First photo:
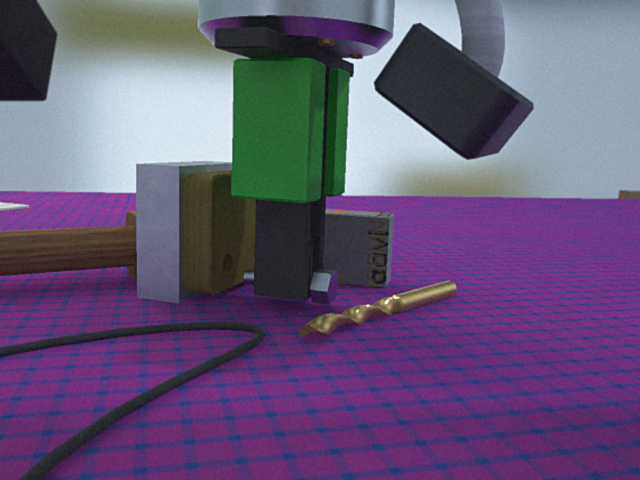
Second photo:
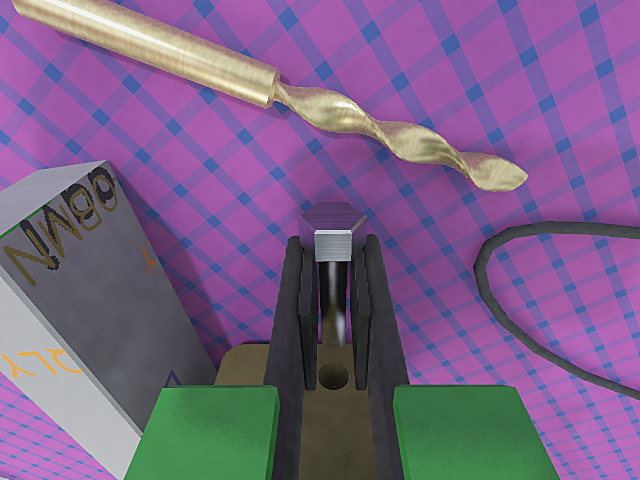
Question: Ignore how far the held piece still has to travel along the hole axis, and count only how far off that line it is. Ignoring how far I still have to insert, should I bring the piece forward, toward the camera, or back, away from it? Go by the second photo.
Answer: I should bring it forward.
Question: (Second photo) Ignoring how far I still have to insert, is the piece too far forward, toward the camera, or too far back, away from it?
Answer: It's too far back.
